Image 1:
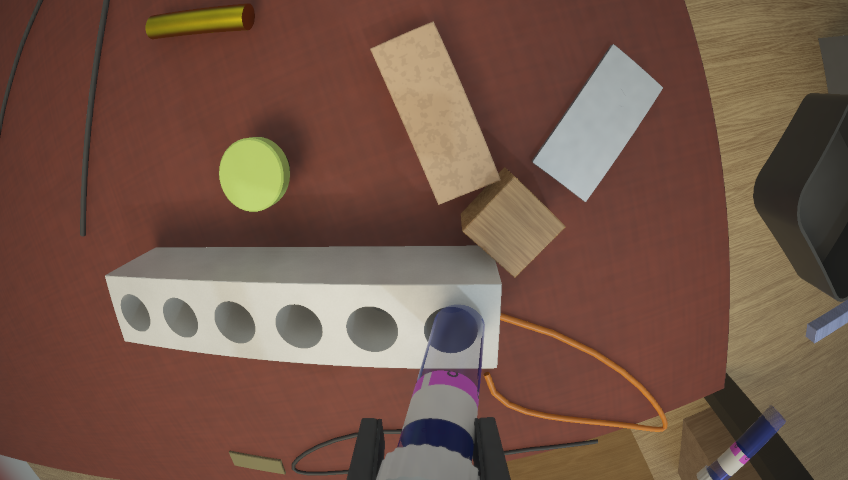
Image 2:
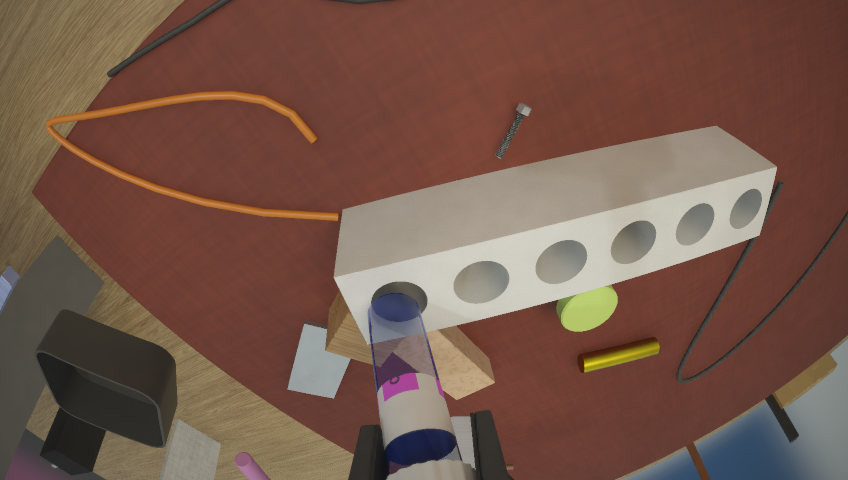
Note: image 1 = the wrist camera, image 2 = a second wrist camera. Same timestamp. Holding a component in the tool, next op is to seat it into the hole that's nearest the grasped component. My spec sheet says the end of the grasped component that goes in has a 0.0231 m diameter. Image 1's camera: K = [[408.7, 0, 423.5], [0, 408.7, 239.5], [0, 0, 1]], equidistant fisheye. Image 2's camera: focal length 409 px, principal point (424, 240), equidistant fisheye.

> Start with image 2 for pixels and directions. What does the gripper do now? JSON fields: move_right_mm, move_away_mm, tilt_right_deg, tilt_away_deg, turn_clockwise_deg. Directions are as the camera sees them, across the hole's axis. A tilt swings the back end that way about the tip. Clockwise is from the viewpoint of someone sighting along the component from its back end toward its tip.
{"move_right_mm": 2.9, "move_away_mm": -4.4, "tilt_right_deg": -5, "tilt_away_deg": 5, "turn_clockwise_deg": 0}
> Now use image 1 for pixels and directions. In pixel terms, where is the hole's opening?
(450, 330)
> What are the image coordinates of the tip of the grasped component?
(459, 325)
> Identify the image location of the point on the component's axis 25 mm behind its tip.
(453, 359)
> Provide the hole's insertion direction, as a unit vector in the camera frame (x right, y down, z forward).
[0.07, -0.30, 0.95]
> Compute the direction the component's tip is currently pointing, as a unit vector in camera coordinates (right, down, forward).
[0.17, -0.36, 0.92]
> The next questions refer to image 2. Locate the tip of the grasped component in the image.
(393, 312)
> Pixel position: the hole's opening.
(399, 302)
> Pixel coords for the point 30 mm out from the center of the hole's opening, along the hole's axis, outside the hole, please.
(403, 356)
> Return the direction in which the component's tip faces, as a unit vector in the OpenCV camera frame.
[-0.18, -0.50, 0.85]
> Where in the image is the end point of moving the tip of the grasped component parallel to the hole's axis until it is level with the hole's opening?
(393, 310)
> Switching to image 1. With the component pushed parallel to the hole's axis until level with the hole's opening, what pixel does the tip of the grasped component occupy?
(459, 323)
